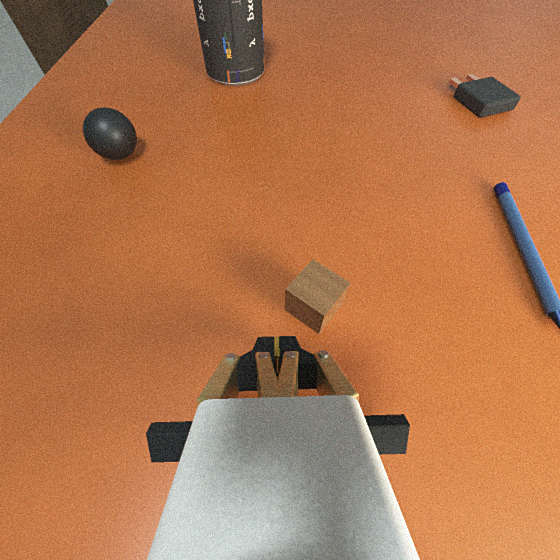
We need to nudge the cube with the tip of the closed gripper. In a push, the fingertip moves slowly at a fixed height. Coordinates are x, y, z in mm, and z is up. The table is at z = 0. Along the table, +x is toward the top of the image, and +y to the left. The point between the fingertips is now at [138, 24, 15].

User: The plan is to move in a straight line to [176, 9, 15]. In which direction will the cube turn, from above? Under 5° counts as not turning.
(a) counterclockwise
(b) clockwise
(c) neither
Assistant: b

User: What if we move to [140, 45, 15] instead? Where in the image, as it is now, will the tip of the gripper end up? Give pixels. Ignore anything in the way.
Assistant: [237, 343]

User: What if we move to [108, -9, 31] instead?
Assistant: [352, 402]

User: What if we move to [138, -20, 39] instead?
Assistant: [369, 330]
